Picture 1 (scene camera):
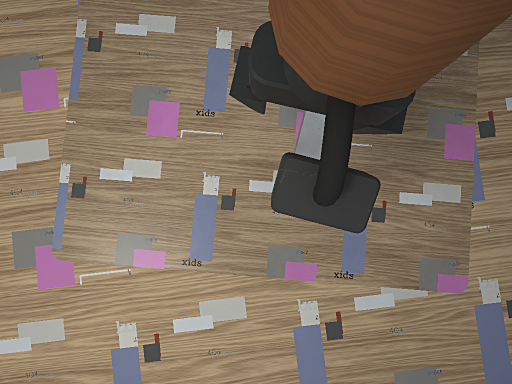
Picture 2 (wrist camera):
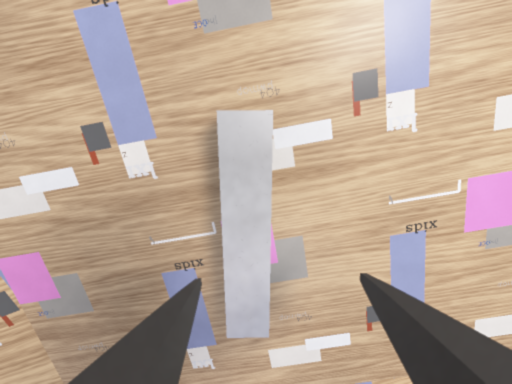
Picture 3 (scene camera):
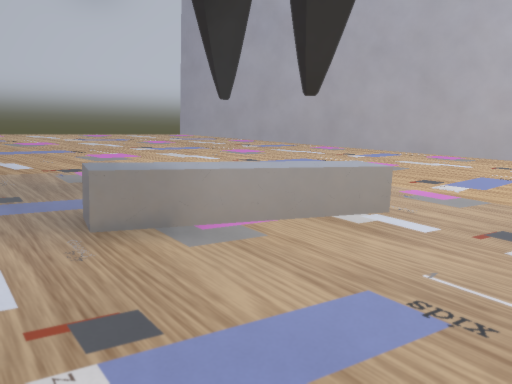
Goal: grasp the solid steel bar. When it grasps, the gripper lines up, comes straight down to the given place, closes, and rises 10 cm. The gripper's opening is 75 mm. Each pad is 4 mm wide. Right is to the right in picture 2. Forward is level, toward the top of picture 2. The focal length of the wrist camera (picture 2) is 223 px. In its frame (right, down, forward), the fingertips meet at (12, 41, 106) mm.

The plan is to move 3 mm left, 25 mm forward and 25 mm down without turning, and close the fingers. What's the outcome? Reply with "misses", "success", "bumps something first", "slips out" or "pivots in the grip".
misses

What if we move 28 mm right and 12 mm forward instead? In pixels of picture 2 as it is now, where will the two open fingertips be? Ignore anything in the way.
(261, 259) and (423, 254)

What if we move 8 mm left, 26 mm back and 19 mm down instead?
(197, 298) and (325, 294)
